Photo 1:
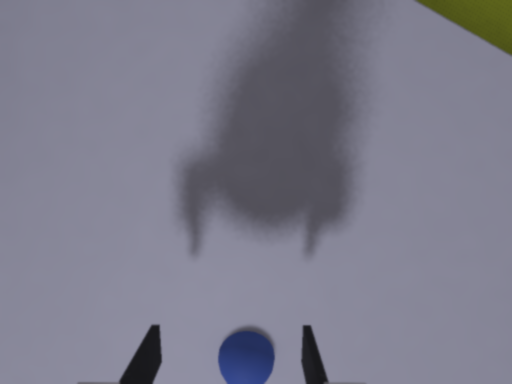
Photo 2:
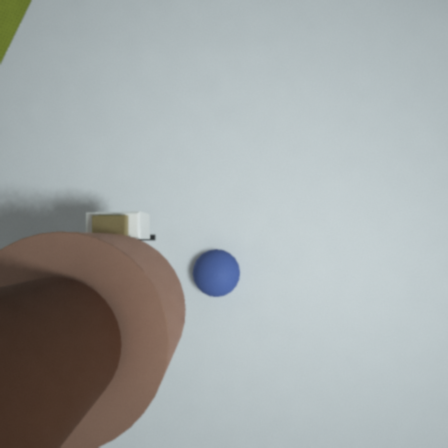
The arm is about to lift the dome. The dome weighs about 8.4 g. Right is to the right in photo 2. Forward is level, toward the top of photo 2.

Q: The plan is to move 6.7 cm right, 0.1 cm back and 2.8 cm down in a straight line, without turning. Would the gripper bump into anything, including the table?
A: No.
